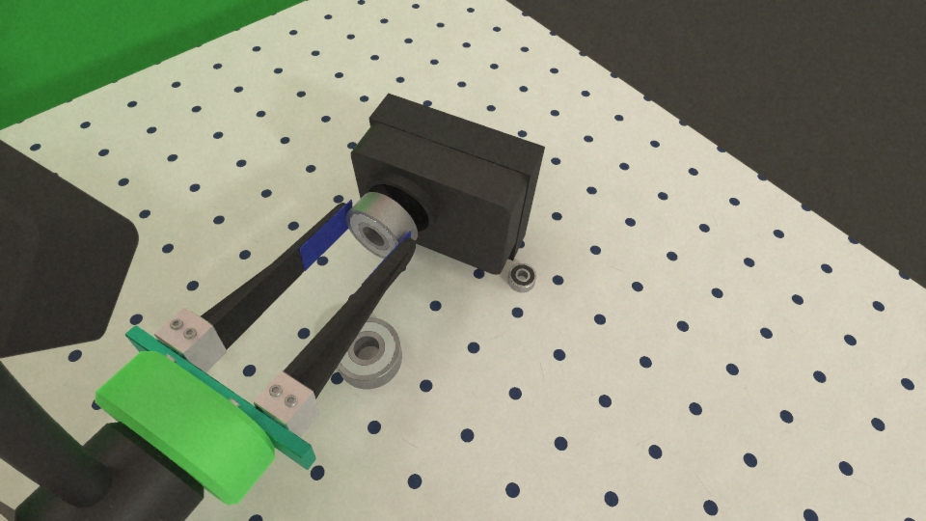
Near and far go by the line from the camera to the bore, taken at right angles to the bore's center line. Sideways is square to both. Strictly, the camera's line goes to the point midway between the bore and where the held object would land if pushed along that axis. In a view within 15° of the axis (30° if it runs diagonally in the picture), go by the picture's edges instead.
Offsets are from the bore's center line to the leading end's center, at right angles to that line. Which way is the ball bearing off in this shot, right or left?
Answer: It's off to the left.
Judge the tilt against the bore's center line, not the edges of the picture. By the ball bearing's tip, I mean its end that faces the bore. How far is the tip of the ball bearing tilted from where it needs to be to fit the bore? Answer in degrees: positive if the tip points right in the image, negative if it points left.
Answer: +7.2°
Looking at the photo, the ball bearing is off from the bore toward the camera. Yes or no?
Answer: No
